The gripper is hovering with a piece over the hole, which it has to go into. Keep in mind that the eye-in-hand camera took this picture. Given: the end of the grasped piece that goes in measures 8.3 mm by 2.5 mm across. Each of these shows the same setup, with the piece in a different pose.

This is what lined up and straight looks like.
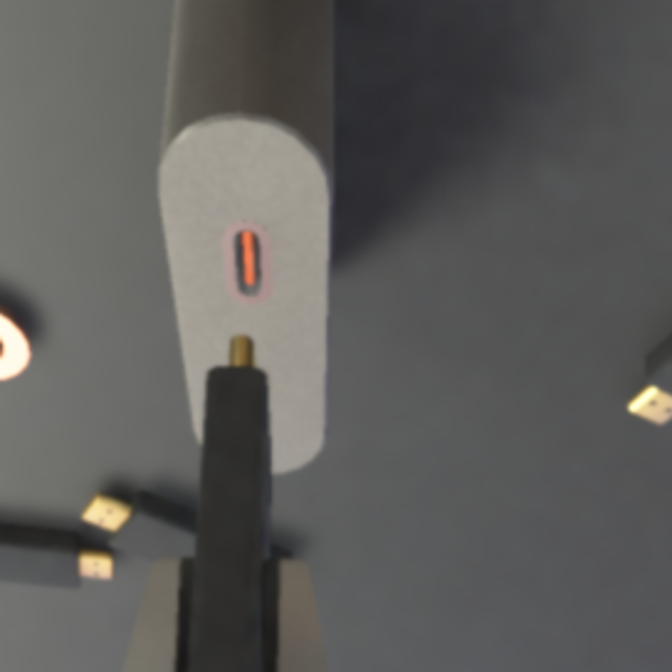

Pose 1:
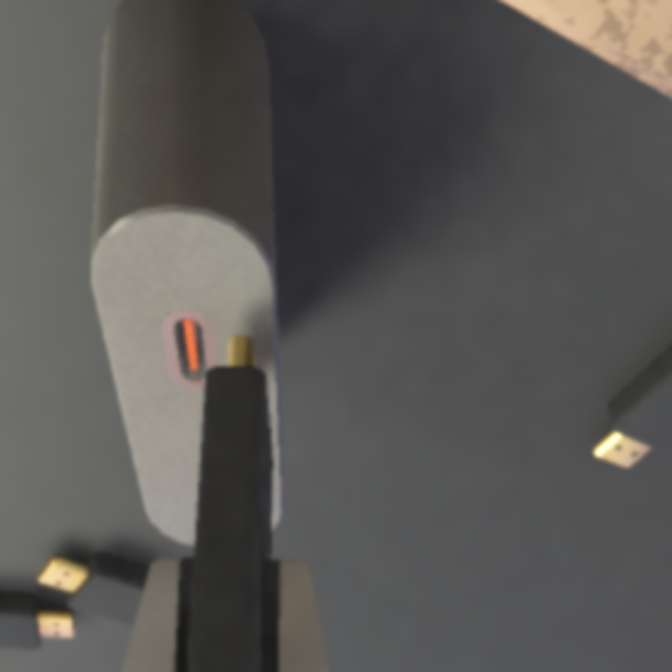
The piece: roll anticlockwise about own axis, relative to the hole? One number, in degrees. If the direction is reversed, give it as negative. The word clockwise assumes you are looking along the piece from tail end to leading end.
1
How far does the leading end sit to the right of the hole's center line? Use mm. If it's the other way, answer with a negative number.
5.4
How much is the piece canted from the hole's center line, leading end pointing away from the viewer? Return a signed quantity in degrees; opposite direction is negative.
0
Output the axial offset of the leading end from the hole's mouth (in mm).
1.5 mm

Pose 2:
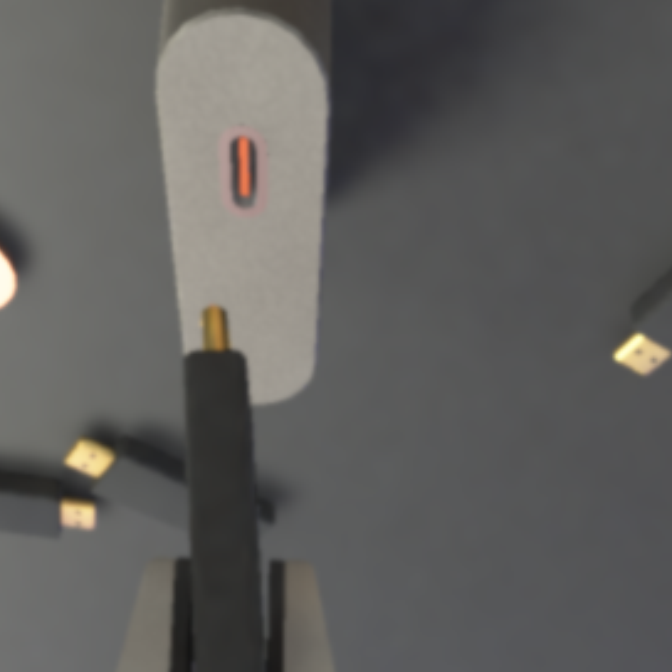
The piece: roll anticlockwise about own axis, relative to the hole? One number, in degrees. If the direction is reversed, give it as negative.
2
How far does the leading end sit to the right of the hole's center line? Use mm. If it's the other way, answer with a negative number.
-1.9
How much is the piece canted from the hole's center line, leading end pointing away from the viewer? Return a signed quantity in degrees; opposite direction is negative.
-9
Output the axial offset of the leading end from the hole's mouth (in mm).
22.8 mm

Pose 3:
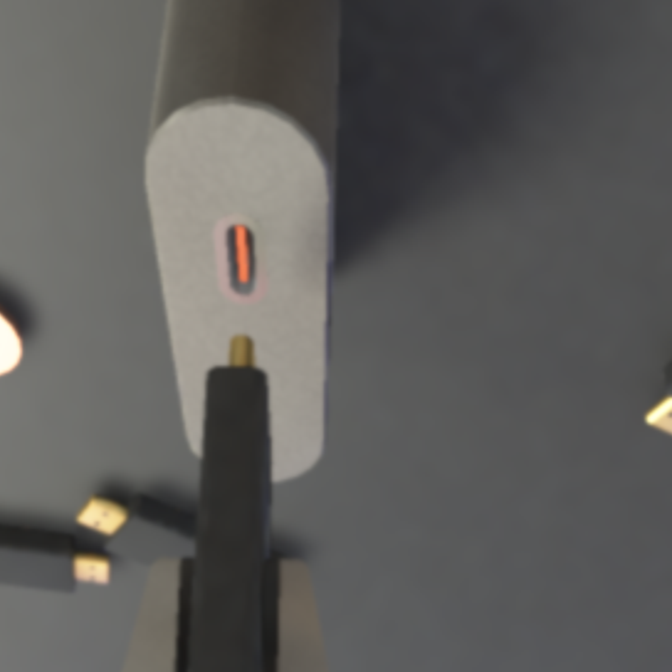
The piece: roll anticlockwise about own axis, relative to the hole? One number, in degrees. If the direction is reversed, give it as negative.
0
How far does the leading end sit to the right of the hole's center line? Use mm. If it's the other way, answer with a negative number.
1.0
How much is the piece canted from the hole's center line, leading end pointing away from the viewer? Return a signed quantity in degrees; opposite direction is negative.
0
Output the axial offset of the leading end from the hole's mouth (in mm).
8.4 mm

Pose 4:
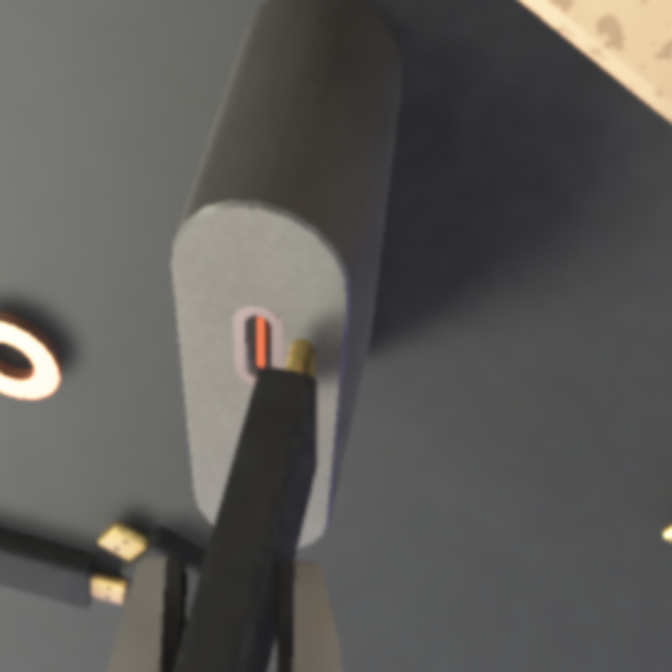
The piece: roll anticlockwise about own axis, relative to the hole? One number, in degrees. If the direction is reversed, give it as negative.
2
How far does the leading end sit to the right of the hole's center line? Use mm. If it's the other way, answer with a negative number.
4.9
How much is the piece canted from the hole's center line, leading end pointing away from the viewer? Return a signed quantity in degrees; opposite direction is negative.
-1
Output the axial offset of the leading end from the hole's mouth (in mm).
1.2 mm

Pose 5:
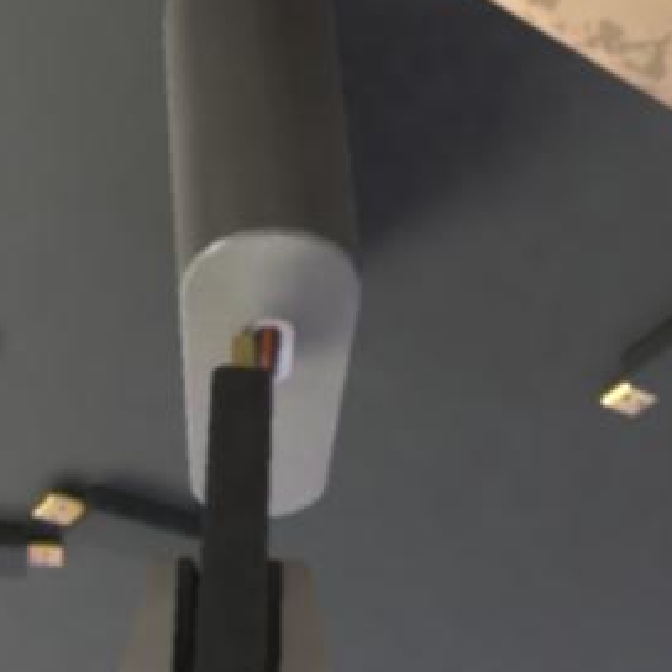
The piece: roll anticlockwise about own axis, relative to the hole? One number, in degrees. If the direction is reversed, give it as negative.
-1
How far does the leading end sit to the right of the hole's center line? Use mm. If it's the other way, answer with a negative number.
-2.6
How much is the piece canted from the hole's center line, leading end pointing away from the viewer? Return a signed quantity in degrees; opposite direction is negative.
8
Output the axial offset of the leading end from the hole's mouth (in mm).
0.7 mm
